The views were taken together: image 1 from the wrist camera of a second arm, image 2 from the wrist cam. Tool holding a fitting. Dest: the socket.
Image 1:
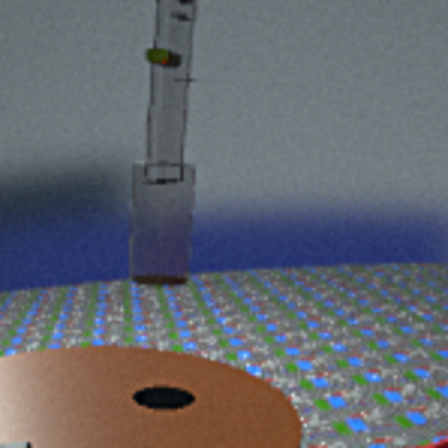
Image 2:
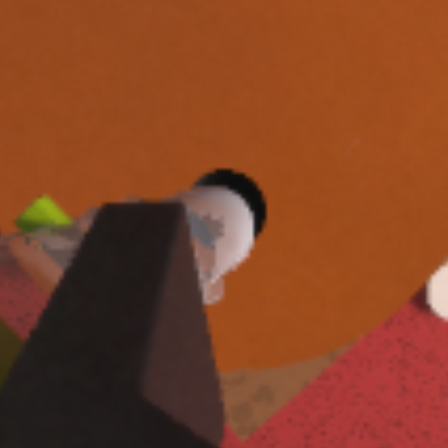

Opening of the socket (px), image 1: [163, 397]
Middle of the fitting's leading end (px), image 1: [158, 280]
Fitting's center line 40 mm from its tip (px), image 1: [172, 51]
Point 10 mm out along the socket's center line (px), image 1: [165, 345]
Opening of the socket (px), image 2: [225, 210]
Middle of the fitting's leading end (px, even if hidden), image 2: [211, 228]
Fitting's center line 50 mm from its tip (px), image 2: [54, 310]
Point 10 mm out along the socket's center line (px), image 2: [207, 219]
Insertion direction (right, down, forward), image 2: [-0.02, -0.10, 0.99]
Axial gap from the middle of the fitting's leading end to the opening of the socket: 21.2 mm
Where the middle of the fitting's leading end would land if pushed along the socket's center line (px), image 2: [247, 209]
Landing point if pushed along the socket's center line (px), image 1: [154, 392]
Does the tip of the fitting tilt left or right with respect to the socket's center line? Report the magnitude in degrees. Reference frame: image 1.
0 degrees
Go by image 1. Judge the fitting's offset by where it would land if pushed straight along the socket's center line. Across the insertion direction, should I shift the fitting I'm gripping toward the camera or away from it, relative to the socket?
I should shift it toward the camera.
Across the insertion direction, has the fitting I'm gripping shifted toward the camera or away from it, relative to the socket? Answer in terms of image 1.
It has shifted away from the camera.
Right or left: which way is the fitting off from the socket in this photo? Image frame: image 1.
It's off to the left.
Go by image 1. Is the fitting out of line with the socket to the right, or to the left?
left
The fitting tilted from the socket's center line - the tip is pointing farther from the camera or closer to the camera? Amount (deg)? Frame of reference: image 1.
0 degrees
